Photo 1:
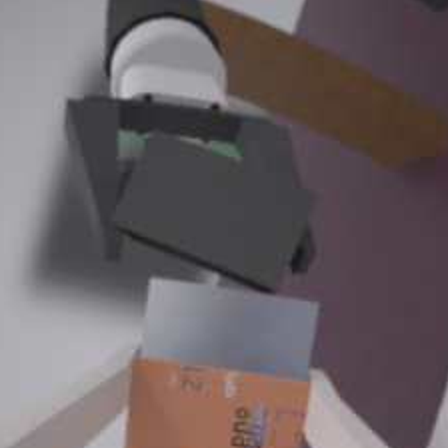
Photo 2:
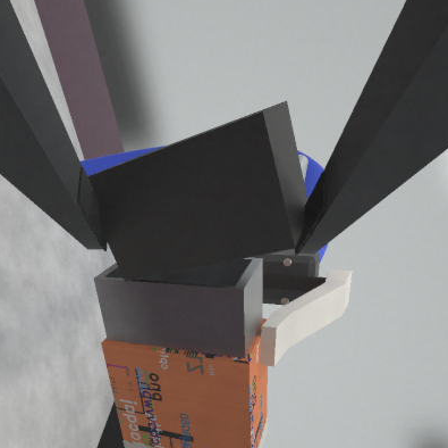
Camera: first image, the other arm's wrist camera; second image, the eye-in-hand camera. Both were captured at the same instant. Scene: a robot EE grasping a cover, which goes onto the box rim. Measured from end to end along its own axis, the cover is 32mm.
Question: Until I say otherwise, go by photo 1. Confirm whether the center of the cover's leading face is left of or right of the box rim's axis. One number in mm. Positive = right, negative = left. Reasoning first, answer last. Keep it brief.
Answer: Leading end at (196, 261), box rim at (234, 290)
Gap along the axis ≈ 7.5 mm
Pushed straight on, it lands at (192, 284)
Its miss has a component of 42.5 px left
Scale that way ≈ 3.09 px/mm
Offset = 42.5 / 3.09 = 13.8 mm
Answer: -13.8
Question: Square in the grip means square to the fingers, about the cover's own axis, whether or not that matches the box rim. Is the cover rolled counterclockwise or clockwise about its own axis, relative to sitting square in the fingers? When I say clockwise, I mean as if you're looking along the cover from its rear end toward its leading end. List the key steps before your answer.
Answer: Across its leading end, its midline runs from (121, 232) to (273, 294)
Square in the fingers, that would run from (119, 228) to (266, 294)
So it's rolled about 21° clockwise
Answer: clockwise
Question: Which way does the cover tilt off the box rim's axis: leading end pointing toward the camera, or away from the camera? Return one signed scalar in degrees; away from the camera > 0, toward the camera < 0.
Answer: -2
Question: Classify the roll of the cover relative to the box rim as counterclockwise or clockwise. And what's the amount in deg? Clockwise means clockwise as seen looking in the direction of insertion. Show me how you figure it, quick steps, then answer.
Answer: Across its leading end, its midline runs from (121, 232) to (273, 294)
Matched to the box rim, that would run from (121, 231) to (273, 294)
So it's rolled about 1° clockwise
Answer: 1° clockwise
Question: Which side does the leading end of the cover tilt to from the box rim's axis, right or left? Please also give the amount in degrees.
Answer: 15° left
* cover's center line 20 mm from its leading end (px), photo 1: (220, 206)
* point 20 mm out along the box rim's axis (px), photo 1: (244, 230)
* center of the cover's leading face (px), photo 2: (216, 248)
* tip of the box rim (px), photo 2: (179, 268)
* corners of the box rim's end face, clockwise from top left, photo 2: (93, 278), (130, 251), (262, 258), (243, 289)
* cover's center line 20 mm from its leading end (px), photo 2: (196, 184)
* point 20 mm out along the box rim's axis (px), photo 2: (172, 207)
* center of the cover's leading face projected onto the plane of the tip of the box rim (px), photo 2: (218, 270)
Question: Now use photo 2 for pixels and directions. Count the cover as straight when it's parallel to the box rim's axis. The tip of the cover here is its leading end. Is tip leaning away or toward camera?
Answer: toward
